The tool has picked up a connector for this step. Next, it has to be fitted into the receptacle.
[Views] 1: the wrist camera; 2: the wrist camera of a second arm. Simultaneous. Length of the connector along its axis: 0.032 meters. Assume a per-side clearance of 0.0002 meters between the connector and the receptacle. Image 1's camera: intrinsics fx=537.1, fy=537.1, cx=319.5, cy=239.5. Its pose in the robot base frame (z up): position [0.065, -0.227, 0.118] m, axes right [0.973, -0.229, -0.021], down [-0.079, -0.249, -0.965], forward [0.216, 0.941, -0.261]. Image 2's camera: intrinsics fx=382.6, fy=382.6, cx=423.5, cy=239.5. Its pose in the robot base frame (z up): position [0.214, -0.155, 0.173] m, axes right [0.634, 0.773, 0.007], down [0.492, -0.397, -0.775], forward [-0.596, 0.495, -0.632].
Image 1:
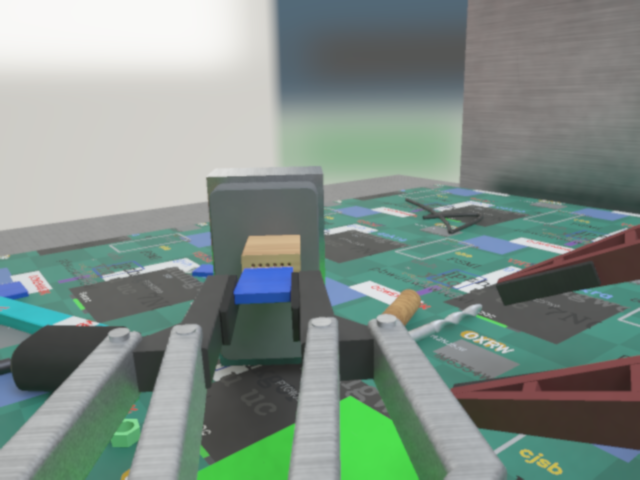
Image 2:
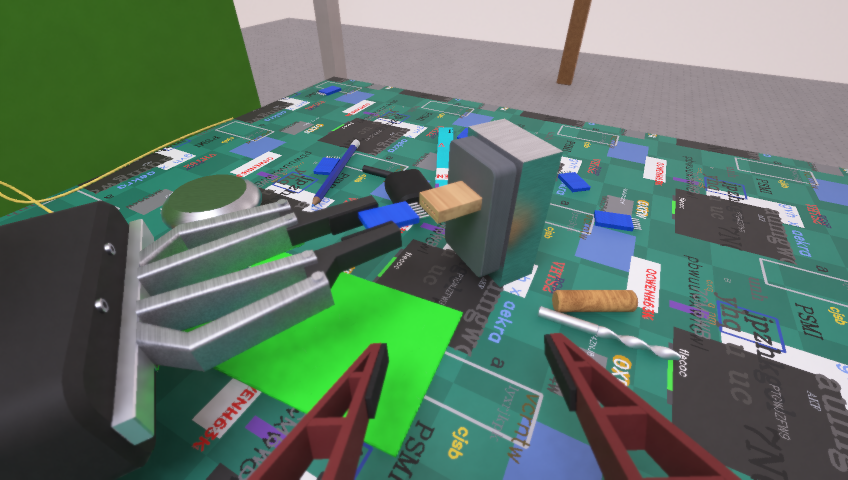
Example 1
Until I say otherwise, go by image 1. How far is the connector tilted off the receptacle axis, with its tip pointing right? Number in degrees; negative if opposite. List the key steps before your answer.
Tip at (270, 268)
30 mm back along its center line: (262, 295)
If it were straight, that would be at (264, 299)
The difference has a component of 2.5 px left
At about 3.44 px/mm, that's 2.5 / 3.44 = 0.7 mm
Its back end leans asin(0.7 / 30) = 1° that way, so its tip points right
So: 1
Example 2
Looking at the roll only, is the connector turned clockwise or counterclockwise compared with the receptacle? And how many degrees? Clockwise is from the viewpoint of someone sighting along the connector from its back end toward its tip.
counterclockwise, 1°
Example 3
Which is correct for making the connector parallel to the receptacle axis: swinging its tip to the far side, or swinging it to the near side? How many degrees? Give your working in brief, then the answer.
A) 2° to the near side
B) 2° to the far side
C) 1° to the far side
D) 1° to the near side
If it were straight, the connector would be seen about 18° from end-on
It's seen about 16° from end-on
Its back end leans 18 - 16 = 2° to the near side, so its tip points to the far side
So: A
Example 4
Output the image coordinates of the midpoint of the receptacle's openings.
(271, 265)
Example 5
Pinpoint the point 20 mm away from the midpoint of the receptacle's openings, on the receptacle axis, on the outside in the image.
(267, 284)
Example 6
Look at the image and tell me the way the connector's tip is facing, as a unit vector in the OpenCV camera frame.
[-0.02, -0.22, 0.98]
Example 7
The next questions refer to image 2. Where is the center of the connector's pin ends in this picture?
(422, 209)
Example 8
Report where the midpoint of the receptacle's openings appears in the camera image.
(428, 207)
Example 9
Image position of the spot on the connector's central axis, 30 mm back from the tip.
(368, 222)
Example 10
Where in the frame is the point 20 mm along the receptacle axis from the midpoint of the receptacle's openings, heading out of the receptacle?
(393, 218)
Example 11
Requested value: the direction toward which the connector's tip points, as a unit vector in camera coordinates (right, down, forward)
[0.89, -0.25, 0.39]
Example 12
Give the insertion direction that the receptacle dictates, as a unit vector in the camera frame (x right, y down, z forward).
[0.88, -0.29, 0.37]
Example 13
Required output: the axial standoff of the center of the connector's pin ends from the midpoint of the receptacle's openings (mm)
3.3 mm
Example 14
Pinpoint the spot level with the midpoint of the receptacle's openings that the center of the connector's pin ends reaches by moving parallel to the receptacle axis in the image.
(428, 207)
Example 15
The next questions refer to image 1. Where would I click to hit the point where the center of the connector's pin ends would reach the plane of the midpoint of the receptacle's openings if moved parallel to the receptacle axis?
(270, 265)
